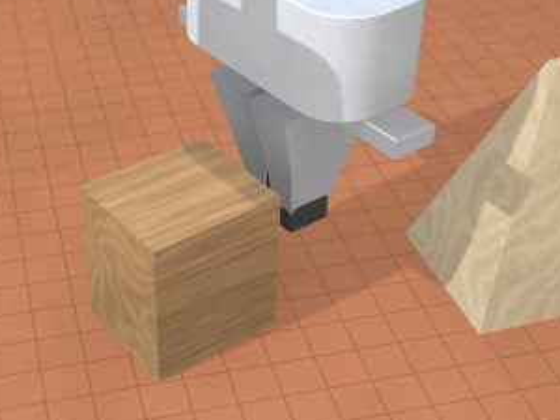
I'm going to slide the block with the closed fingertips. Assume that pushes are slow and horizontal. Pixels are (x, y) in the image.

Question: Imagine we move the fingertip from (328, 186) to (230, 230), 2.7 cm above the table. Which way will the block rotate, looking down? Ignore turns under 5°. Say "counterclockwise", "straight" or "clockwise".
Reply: straight
